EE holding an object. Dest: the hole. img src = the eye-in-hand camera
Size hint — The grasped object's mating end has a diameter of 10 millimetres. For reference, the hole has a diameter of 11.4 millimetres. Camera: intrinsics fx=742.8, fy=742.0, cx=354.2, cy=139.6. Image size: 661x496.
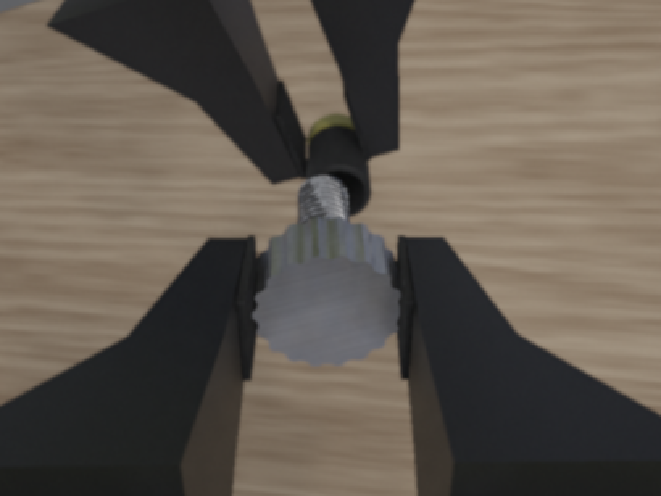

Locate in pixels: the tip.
(322, 195)
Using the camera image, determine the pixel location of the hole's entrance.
(338, 193)
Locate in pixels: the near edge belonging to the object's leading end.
(321, 174)
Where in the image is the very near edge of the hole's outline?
(338, 170)
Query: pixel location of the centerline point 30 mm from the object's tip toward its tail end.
(327, 302)
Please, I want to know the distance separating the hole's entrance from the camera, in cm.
15.5 cm
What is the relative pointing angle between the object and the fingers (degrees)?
4°
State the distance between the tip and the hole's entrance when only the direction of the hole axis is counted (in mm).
7.8 mm
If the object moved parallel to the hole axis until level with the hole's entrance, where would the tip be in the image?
(322, 173)
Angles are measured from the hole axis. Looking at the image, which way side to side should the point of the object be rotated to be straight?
Right
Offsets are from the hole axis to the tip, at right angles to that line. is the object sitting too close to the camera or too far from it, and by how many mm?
too close to the camera, 5.1 mm
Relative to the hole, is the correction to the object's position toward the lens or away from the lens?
Away from the lens
